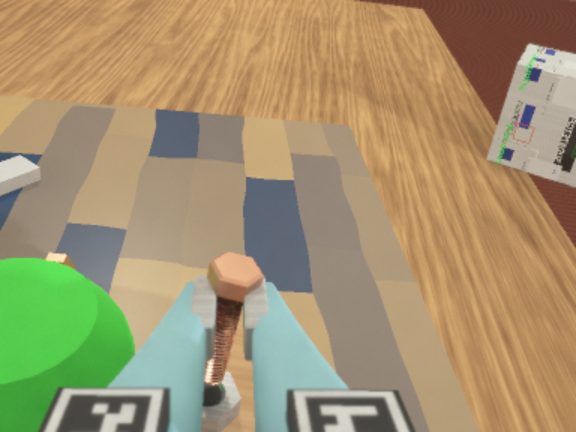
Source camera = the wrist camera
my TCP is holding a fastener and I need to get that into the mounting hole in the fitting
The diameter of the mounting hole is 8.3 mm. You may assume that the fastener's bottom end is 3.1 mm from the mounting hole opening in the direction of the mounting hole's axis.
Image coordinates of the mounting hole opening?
x=207, y=391
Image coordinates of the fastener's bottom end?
x=210, y=374
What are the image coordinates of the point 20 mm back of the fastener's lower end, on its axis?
x=224, y=320
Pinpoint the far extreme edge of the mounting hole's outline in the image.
x=209, y=379
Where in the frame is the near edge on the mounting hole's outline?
x=206, y=404
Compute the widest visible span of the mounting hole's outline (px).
30
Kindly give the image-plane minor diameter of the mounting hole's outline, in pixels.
25
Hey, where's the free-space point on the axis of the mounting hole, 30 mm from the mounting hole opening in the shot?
x=216, y=310
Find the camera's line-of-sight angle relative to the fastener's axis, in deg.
45
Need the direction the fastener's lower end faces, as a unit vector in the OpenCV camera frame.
[-0.20, 0.90, 0.39]
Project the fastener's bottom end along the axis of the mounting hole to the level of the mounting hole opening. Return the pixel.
x=209, y=382
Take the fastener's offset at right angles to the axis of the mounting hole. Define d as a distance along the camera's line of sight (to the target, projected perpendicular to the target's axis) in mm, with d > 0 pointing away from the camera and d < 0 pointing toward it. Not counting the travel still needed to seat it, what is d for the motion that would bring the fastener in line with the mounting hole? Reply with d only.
-3
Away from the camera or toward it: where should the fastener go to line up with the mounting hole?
Toward it
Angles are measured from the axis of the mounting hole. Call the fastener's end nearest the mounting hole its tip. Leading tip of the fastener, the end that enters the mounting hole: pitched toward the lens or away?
Toward the lens
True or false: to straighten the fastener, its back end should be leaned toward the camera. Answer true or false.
true
